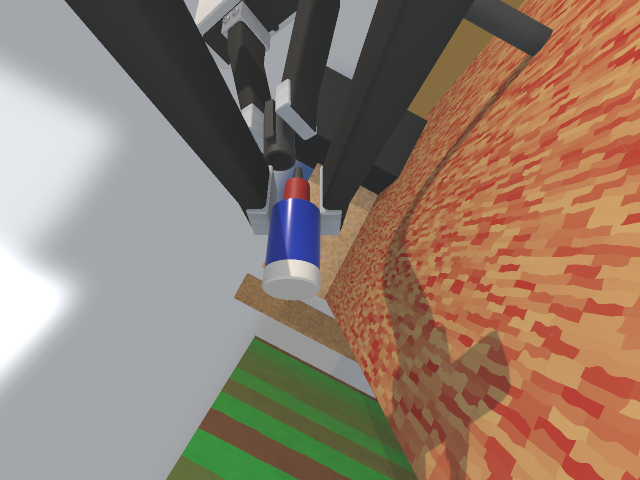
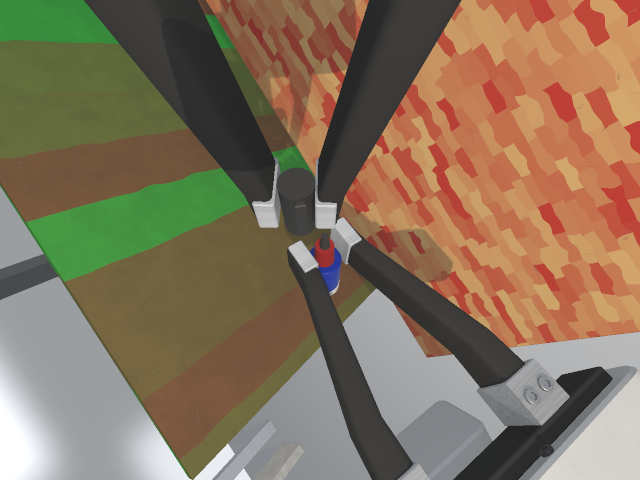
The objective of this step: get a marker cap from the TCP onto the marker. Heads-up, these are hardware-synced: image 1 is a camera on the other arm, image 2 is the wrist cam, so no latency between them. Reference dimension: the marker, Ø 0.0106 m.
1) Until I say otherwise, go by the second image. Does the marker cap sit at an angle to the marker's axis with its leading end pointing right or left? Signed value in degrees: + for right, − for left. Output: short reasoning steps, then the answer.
Leading end at [300, 222]
20 mm back along its center line: [297, 197]
If it were straight, that would be at [298, 191]
The difference has a component of 0.6 px left
At about 2.61 px/mm, that's 0.6 / 2.61 = 0.2 mm
Its tail end leans asin(0.2 / 20) = 1° that way, so its leading end points right
=> 1

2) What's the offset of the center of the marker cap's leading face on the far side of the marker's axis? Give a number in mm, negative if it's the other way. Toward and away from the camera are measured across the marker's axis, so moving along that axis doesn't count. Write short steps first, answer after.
The second image: leading end at [300, 222], marker at [325, 235]
The first image: leading end at [279, 161], marker at [298, 169]
Let g be the gap along the axis, d the offset away from the second image's camera, and s the offset to the right in the second image
s ≈ -10.8 mm
In the second image it looks 5.6 mm out along the axis: 0.55 g + 0.83 d + 0.05 s = 5.6
In the first image it looks 2.8 mm out along the axis: 0.72 g - 0.55 d + 0.42 s = 2.8
Solving: g = 10.5 mm, d = 0.4 mm
=> 0.4

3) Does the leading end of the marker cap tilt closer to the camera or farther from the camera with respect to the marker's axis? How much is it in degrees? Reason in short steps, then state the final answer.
Leading end at [300, 222]
20 mm back along its center line: [297, 197]
If it were straight, that would be at [298, 191]
The difference has a component of 5.0 px closer to the camera
At about 1.99 px/mm, that's 5.0 / 1.99 = 2.5 mm
Its tail end leans asin(2.5 / 20) = 7° that way, so its leading end points farther from the camera
=> Farther, 7°

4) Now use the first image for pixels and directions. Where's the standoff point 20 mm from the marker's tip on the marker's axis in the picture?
[300, 135]

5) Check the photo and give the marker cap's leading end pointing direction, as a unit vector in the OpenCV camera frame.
[0.07, 0.90, -0.43]

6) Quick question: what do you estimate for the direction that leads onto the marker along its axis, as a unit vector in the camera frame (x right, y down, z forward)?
[-0.01, 0.85, -0.52]

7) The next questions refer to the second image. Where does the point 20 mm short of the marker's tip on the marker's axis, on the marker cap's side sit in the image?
[325, 209]

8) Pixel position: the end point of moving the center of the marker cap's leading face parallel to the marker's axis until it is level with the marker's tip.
[301, 235]

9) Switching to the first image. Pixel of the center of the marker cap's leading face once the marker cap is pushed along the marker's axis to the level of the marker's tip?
[277, 179]
